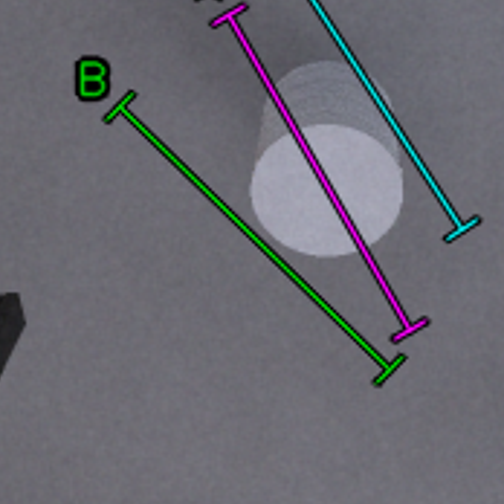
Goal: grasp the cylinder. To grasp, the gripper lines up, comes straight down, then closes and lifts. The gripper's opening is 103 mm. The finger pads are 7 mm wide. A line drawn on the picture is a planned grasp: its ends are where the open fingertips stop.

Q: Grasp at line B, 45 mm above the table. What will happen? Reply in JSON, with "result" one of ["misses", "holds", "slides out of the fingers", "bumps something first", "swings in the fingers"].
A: {"result": "misses"}
